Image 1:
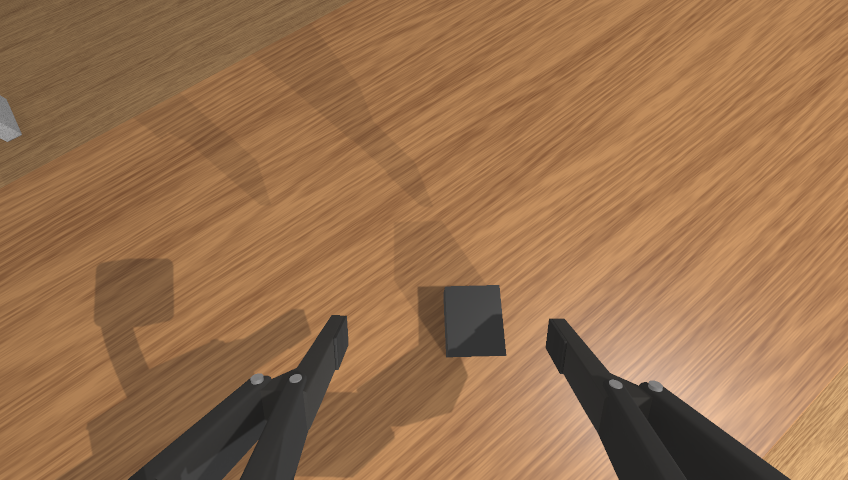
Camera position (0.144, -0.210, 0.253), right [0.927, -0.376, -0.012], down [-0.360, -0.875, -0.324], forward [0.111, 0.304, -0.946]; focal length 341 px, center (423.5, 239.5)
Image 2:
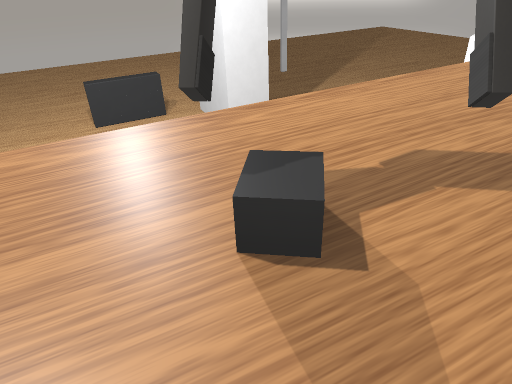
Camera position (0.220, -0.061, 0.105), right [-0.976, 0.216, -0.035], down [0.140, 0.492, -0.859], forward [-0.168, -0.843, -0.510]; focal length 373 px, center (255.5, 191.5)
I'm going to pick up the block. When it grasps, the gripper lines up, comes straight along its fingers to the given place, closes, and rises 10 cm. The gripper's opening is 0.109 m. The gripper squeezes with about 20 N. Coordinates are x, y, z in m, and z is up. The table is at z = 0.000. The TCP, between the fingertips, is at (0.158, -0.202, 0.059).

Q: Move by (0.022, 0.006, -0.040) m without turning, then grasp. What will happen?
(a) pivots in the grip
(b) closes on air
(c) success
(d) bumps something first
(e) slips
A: c

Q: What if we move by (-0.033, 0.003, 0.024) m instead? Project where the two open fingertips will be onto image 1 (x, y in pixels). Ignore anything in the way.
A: (269, 347) and (498, 350)

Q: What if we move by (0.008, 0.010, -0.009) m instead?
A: (359, 309) and (546, 312)

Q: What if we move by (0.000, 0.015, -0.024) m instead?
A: (349, 310) and (522, 313)

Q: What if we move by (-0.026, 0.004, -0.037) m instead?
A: (319, 344) and (488, 346)

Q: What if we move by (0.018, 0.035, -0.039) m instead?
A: (370, 276) and (527, 278)

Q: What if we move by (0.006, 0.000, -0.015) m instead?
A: (363, 328) and (547, 330)
